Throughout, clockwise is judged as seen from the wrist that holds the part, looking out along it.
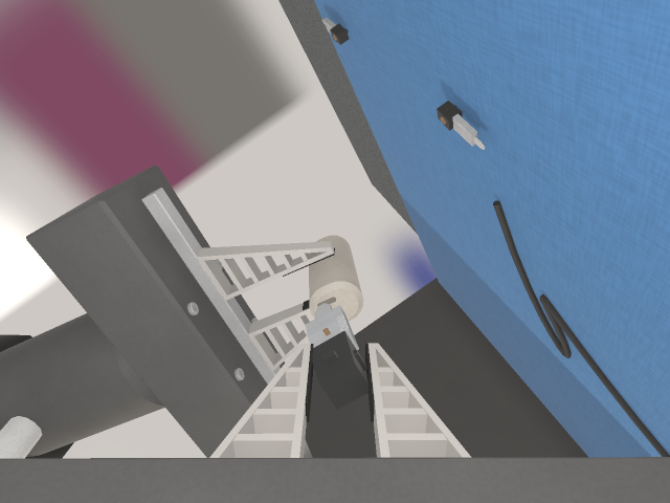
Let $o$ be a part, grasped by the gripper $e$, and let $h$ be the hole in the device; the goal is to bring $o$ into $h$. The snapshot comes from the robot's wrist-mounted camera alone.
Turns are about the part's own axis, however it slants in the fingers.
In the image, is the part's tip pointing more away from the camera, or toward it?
away
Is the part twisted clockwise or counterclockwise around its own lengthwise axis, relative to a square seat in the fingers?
counterclockwise
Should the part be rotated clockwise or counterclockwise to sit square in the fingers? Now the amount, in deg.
clockwise, 28°
